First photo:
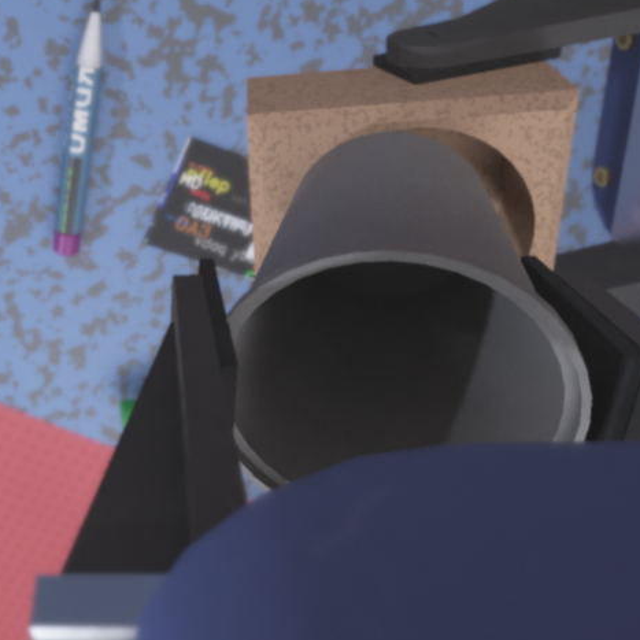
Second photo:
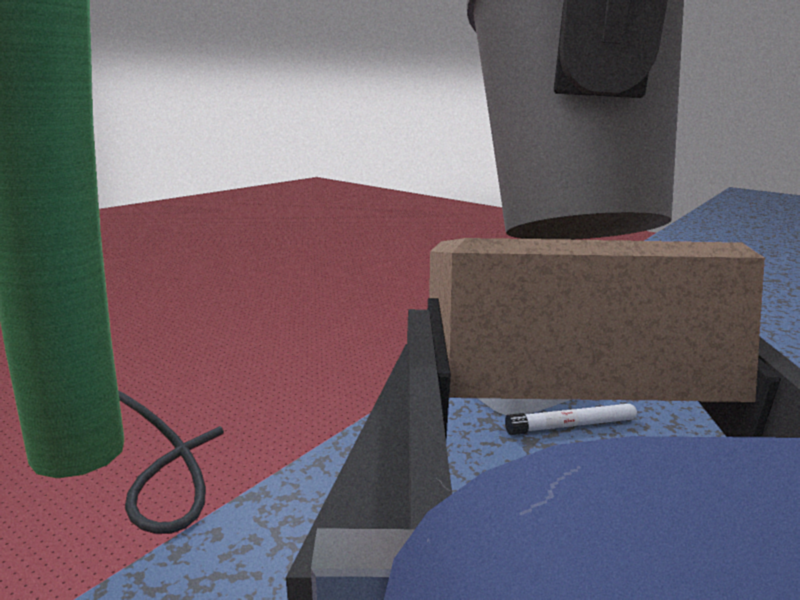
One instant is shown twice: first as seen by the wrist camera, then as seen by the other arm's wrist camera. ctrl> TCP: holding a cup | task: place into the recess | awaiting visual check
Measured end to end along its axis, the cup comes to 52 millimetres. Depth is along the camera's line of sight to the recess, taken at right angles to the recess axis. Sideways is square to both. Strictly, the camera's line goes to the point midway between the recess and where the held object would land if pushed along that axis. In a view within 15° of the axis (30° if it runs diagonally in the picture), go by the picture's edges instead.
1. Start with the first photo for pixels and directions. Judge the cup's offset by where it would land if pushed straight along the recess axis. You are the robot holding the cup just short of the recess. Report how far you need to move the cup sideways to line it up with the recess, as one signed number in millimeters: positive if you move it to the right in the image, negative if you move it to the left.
+2 mm
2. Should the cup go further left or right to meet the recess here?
right
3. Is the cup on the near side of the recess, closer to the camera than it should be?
Yes
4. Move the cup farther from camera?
Yes
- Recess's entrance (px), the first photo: (408, 239)
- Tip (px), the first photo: (386, 220)
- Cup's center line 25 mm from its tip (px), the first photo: (385, 296)
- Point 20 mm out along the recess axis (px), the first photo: (429, 294)
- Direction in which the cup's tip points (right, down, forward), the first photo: [0.27, -0.53, 0.81]
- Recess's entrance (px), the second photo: (564, 241)
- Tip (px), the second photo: (585, 228)
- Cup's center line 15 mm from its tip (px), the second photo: (582, 158)
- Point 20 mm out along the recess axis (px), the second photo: (568, 143)
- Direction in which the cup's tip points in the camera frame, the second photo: [0.03, 1.00, -0.05]
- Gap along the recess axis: 3 mm
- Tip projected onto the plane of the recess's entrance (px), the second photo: (585, 242)
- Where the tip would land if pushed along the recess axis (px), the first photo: (384, 212)
